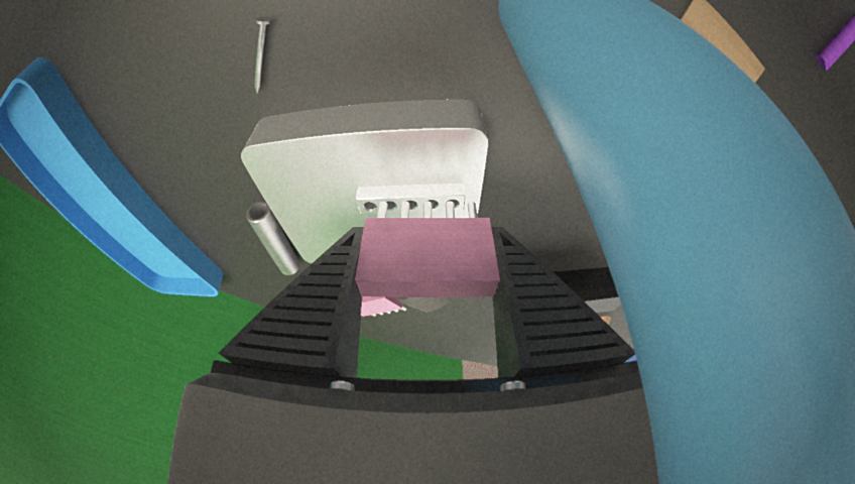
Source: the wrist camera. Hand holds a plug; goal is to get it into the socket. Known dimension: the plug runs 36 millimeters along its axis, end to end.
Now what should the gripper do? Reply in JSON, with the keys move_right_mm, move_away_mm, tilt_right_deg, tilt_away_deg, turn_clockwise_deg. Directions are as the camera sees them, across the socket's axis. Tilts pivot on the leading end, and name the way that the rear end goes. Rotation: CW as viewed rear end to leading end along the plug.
{"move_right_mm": -6.2, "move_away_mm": 5.7, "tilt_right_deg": 1, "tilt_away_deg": 7, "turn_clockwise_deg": -2}

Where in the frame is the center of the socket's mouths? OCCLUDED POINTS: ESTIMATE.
(410, 204)

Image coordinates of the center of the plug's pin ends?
(427, 204)

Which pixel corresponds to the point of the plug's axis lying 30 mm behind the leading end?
(427, 273)

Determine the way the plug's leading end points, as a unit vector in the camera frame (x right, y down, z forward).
[0.00, -0.77, 0.64]

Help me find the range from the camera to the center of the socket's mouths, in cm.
12.3 cm

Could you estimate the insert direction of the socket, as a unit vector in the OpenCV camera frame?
[-0.01, -0.84, 0.54]

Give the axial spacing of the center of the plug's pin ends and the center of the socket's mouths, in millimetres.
4 mm

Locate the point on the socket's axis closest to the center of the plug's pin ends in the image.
(410, 214)

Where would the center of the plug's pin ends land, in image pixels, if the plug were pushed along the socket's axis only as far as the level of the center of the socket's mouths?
(427, 195)

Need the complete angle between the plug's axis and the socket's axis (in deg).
7°
